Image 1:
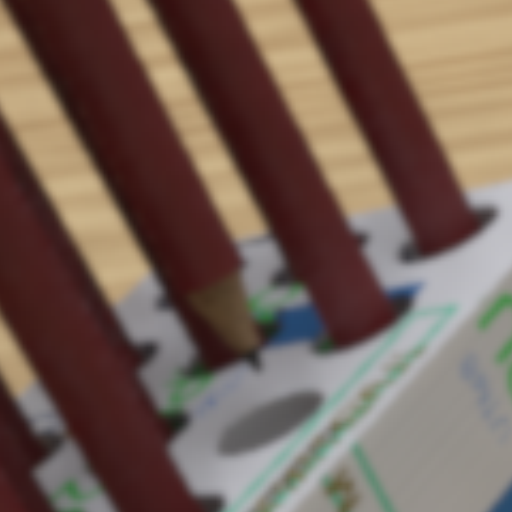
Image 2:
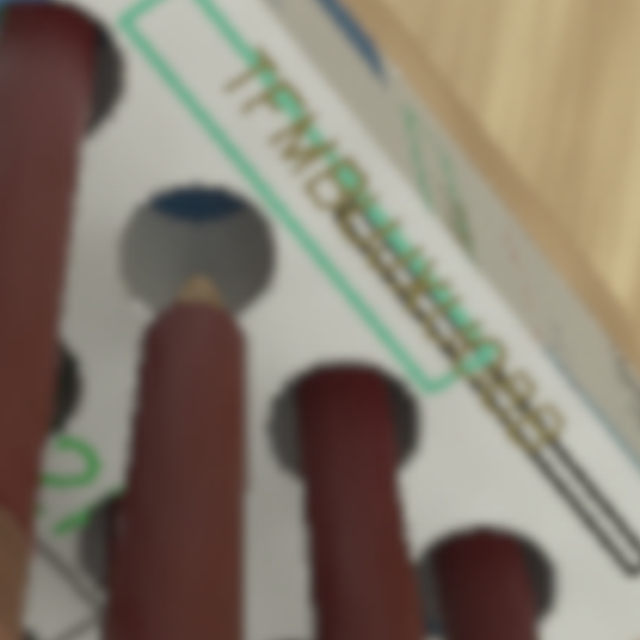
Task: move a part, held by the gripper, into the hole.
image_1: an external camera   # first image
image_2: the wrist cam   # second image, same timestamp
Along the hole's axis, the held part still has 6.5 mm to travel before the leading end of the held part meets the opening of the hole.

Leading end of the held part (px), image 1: [259, 370]
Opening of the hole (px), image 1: [269, 421]
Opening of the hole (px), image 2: [197, 257]
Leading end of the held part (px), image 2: [199, 273]
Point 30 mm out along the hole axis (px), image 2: [196, 438]
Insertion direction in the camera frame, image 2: [0.02, -0.33, 0.94]
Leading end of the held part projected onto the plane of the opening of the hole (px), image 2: [199, 238]
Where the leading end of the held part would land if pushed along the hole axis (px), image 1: [283, 413]

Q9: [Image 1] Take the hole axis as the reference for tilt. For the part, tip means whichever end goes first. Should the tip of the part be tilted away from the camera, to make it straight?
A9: Yes

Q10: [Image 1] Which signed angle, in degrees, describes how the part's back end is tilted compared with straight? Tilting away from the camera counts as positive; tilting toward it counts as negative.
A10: +2.0°

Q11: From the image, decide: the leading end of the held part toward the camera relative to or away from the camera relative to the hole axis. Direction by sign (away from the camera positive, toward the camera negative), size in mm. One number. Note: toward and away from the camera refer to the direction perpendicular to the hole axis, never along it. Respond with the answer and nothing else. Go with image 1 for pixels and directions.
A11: 0
